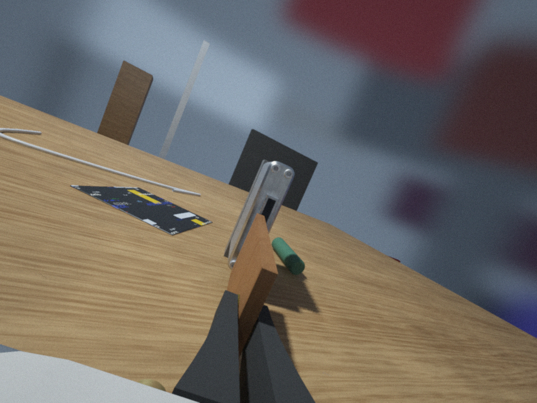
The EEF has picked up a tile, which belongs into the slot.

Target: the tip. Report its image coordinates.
(247, 244)
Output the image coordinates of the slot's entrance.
(259, 228)
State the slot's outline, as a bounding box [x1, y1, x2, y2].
[243, 197, 276, 259]
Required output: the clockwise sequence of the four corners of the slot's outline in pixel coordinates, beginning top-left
(268, 197), (276, 200), (250, 259), (243, 256)
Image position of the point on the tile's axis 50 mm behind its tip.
(244, 274)
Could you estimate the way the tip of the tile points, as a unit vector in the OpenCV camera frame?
[-0.07, -0.12, 0.99]
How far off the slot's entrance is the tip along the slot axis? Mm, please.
Hard to tell from nearly end-on: about 0 to 14 mm. A side view would settle it.
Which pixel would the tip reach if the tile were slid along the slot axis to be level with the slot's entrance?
(247, 241)
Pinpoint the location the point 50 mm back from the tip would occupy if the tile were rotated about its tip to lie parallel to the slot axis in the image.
(249, 276)
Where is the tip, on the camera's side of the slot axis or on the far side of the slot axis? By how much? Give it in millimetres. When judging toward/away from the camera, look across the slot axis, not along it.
Far side, 7 mm
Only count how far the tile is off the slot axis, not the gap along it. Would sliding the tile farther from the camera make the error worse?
Yes
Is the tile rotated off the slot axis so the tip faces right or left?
Right
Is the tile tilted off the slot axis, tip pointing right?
Yes
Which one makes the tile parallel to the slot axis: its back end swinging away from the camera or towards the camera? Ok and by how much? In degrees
Away, 1.2°
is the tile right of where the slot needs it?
no
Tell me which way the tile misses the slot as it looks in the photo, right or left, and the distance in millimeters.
Left, 10 millimeters
